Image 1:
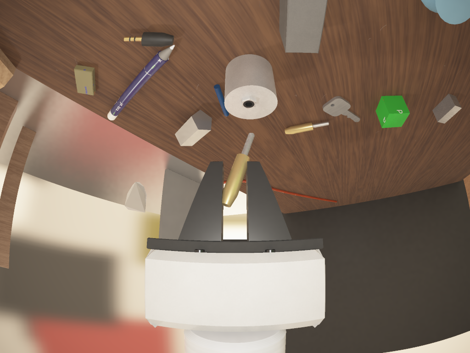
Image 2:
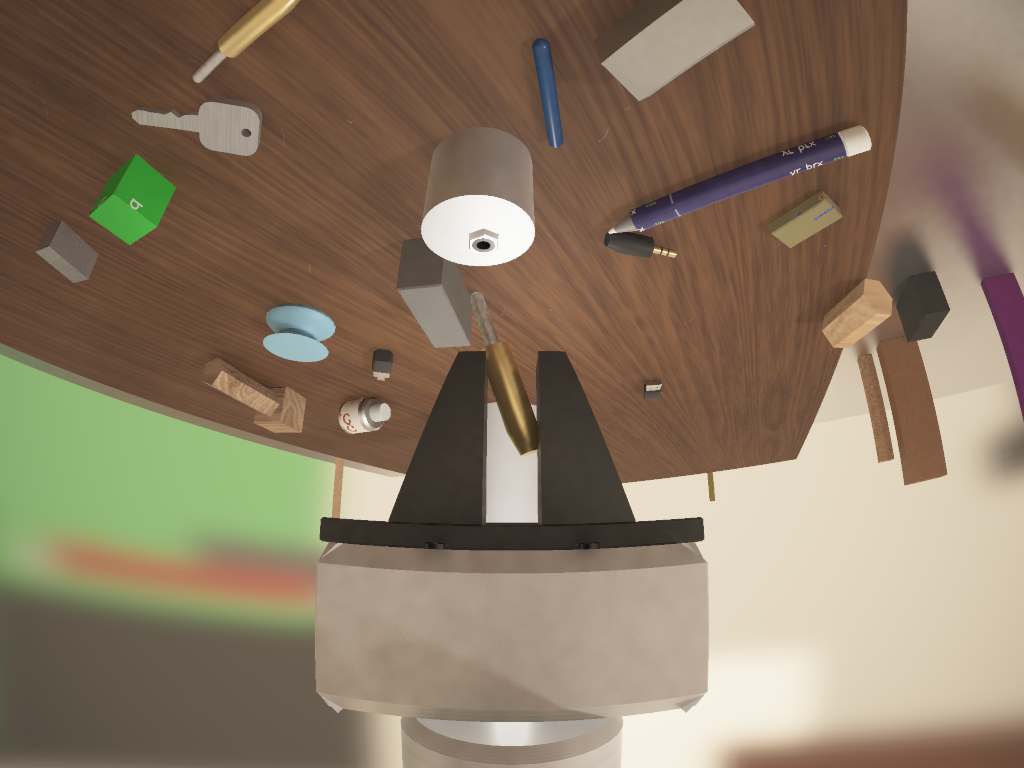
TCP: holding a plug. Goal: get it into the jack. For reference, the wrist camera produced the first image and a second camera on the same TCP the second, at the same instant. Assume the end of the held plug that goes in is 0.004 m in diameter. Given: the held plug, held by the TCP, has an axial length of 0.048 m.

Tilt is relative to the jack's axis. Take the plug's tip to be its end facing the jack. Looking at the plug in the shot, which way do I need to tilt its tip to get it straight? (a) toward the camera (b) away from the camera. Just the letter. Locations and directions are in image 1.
a
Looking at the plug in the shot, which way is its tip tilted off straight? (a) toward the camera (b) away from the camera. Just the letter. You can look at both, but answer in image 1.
b
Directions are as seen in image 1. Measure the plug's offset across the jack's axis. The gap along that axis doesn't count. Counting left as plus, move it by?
1.2 mm
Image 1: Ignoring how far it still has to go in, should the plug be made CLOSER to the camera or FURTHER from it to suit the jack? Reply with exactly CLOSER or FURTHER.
CLOSER
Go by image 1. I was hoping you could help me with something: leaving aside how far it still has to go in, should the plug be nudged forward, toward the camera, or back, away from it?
forward
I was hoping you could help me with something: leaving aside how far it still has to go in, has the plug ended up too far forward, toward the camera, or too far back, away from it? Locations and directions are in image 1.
back
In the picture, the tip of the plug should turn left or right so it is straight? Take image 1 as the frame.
left
